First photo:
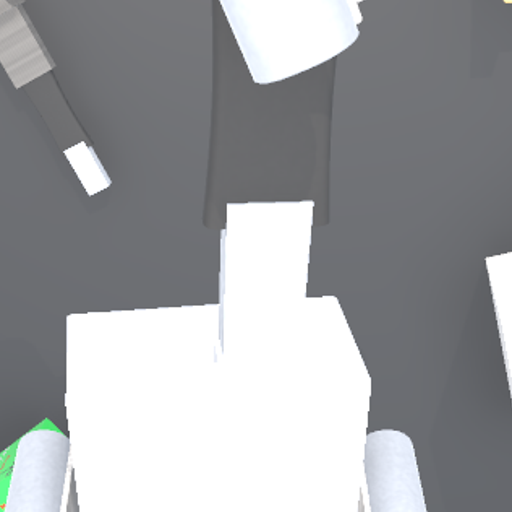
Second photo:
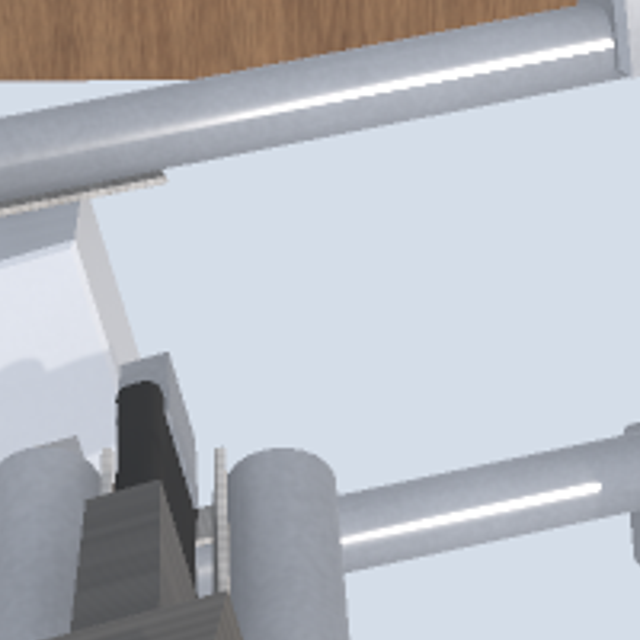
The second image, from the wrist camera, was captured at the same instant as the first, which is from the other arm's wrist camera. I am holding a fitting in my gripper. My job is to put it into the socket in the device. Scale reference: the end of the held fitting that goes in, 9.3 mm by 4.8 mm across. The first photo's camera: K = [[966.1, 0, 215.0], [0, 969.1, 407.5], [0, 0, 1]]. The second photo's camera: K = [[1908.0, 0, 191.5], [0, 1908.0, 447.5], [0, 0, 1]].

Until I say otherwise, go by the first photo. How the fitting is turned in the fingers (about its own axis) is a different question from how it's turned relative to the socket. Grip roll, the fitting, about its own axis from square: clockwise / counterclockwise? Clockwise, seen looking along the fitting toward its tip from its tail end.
Counterclockwise
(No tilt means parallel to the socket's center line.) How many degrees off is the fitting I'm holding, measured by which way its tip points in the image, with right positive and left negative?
-2°
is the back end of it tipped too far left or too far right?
right
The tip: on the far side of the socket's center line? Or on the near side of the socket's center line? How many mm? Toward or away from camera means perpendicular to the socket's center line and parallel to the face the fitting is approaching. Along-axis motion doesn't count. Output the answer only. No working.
Near side, 11.8 mm
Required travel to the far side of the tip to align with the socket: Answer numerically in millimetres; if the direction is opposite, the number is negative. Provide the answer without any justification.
11.8
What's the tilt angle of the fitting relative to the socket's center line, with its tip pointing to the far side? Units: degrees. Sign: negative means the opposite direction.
0
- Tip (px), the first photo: (258, 348)
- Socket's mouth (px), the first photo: (177, 353)
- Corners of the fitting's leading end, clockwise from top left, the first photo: (220, 339), (291, 336), (298, 356), (224, 360)
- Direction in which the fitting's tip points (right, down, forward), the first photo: [-0.02, 0.80, 0.59]
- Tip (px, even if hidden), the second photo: (158, 401)
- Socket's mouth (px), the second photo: (63, 489)
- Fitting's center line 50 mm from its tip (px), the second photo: (155, 601)
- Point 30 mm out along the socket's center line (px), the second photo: (50, 612)
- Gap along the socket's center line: 8.4 mm
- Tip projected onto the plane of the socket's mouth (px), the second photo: (157, 374)
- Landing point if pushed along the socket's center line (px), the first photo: (257, 403)
